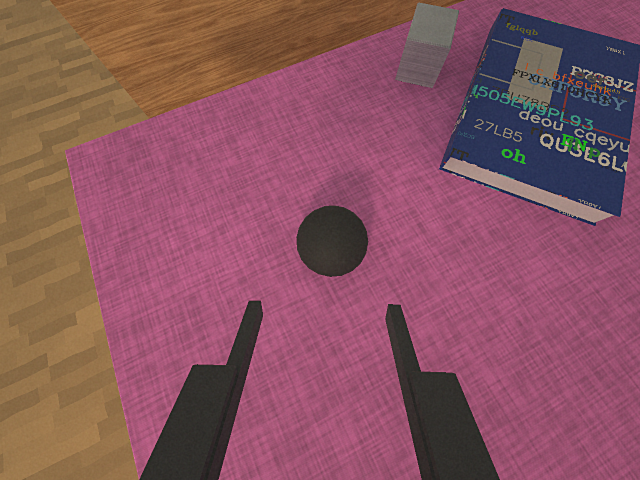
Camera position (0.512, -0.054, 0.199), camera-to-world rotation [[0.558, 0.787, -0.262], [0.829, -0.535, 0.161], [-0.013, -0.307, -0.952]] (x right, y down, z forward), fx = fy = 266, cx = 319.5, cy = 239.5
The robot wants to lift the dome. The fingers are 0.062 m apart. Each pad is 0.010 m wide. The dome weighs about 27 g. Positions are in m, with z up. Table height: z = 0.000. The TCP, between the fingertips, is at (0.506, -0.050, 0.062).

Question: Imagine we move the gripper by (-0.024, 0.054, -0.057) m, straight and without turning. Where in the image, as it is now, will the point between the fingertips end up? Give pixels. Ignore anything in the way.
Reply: (364, 245)

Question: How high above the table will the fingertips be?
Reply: 0.005 m

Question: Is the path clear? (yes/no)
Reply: no
